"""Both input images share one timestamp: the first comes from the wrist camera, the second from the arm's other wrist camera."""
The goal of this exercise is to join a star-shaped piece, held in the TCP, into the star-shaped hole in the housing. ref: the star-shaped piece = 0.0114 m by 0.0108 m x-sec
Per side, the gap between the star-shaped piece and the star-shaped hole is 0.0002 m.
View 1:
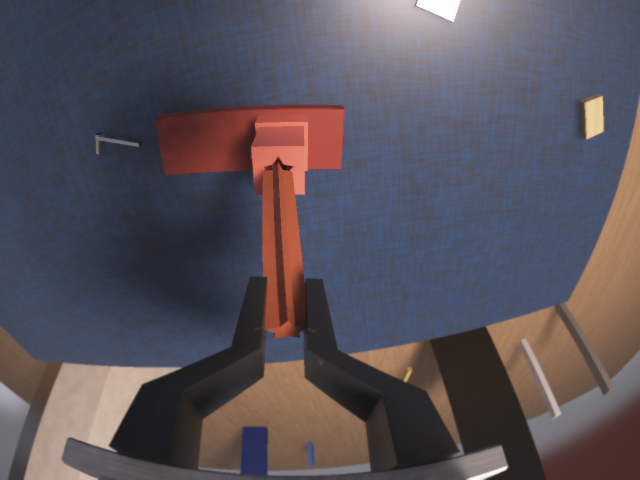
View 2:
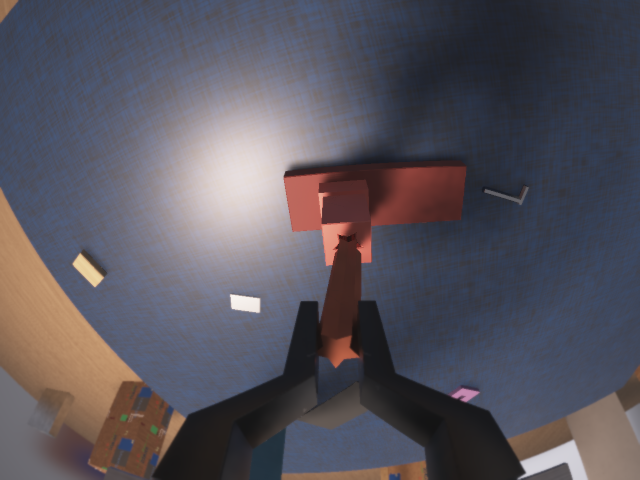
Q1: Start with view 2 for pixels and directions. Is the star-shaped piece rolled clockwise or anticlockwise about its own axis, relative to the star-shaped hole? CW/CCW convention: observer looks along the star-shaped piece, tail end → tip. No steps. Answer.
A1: clockwise
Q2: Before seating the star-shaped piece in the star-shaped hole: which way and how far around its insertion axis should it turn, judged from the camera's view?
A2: counterclockwise 4°
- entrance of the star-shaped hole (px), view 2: [347, 244]
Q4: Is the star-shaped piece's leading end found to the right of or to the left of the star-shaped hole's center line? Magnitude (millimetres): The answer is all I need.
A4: right, 0.1 mm
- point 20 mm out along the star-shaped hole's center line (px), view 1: [275, 195]
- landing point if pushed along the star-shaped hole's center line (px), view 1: [278, 171]
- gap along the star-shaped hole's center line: 3.7 mm
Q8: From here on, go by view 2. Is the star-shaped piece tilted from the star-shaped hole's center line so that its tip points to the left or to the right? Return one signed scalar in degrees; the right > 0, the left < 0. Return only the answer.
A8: 4
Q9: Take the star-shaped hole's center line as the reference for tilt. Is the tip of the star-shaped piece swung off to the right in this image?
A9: Yes.
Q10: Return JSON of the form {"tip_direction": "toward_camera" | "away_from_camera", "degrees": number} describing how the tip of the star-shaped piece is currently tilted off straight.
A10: {"tip_direction": "away_from_camera", "degrees": 12}
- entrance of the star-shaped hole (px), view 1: [278, 171]
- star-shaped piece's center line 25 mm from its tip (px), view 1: [279, 221]
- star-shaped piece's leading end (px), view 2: [348, 249]
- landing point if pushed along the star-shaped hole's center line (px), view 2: [347, 244]
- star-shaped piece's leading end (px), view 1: [277, 175]
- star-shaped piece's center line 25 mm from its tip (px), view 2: [345, 276]
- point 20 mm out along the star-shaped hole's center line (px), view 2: [350, 273]
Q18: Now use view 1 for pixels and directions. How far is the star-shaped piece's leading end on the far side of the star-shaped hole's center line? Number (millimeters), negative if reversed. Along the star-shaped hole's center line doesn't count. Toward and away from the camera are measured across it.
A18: -0.1
